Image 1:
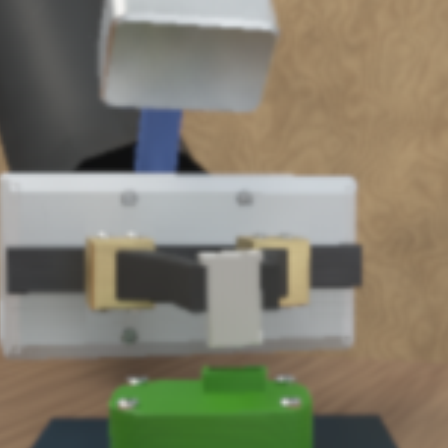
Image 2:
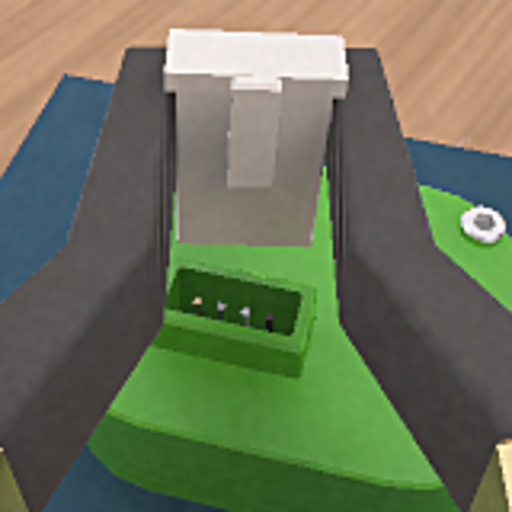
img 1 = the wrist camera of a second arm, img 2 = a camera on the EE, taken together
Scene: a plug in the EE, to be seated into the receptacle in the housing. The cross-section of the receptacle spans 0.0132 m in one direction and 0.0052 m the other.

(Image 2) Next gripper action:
Turn the plug 14 degrees clockwise, as seen from its back end. Move the plug 0.0010 m left and 0.0039 m toward the camera. Then guide it straight in.
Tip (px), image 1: [233, 344]
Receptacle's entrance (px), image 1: [234, 368]
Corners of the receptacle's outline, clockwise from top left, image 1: [208, 367], [260, 366], [261, 370], [207, 371]
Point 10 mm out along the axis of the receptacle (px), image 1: [234, 328]
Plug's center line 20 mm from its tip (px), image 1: [230, 262]
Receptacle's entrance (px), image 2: [233, 300]
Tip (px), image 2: [244, 226]
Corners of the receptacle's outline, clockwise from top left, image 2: [177, 266], [303, 292], [292, 337], [162, 308]
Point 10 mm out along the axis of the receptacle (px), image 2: [233, 238]
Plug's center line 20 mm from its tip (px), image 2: [255, 73]
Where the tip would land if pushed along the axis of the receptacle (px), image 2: [243, 268]
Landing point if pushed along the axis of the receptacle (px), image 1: [234, 372]
